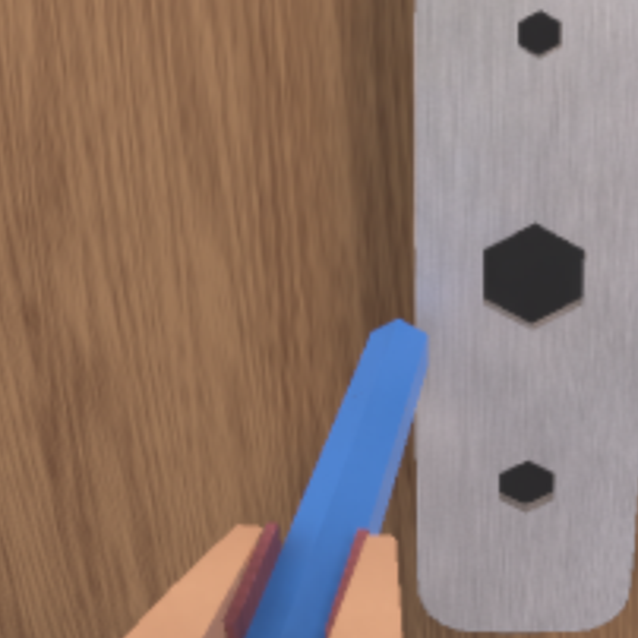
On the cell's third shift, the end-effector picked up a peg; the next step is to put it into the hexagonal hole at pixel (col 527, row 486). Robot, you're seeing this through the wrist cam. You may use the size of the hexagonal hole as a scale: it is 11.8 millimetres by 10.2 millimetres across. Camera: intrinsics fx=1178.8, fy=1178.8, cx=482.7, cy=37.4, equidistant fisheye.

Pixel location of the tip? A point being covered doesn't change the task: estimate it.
(400, 348)

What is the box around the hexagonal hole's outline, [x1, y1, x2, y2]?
[499, 461, 555, 511]

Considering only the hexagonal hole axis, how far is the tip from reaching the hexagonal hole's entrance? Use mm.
2 mm

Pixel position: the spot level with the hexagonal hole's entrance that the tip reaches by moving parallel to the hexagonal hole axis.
(401, 342)

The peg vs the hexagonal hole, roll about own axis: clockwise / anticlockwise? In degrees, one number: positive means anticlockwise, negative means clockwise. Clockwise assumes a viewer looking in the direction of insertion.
+2

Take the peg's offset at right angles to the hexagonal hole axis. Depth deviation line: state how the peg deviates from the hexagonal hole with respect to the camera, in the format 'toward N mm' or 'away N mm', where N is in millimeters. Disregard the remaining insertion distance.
toward 29 mm

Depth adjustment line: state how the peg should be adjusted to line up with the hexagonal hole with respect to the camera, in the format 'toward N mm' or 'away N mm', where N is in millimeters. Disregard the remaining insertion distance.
away 29 mm

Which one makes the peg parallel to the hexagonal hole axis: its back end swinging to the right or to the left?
Right

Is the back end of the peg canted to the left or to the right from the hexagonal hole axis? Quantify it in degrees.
5° left
